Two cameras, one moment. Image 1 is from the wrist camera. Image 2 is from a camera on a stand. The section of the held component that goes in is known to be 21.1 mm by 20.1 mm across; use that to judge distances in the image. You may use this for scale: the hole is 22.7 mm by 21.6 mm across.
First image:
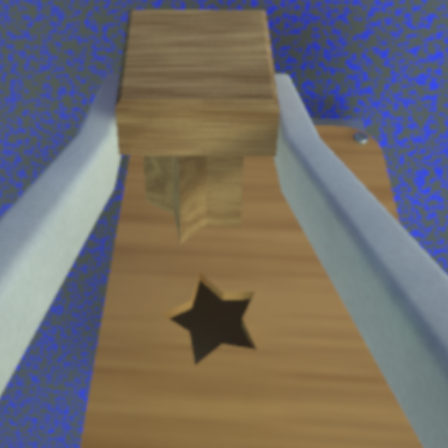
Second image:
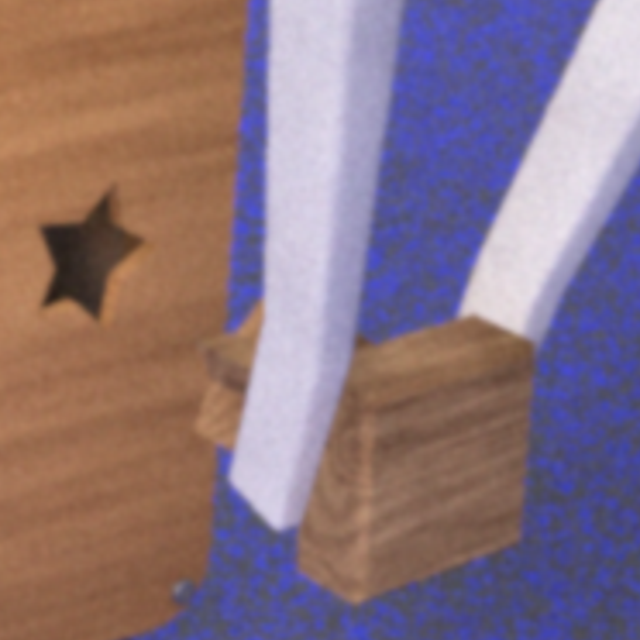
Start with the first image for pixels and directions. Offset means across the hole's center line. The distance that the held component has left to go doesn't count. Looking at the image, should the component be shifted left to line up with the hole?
No
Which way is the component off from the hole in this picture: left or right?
left
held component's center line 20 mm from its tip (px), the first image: (197, 138)
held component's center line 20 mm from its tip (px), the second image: (335, 416)
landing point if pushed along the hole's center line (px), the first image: (200, 294)
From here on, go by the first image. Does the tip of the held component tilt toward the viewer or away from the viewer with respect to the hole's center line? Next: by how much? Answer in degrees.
away, 1°
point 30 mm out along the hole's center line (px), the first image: (211, 226)
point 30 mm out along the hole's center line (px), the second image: (226, 333)
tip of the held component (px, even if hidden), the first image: (197, 205)
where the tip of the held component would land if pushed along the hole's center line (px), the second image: (109, 294)
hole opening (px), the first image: (213, 317)
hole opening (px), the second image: (92, 261)
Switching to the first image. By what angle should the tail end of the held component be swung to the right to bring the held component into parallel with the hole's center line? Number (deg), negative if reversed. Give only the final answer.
-1
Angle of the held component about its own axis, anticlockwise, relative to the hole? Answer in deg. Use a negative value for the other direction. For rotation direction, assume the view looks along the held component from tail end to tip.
3
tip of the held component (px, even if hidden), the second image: (241, 366)
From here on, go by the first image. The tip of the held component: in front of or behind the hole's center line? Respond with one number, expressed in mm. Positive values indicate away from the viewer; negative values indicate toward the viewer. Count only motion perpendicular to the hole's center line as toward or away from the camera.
5.7
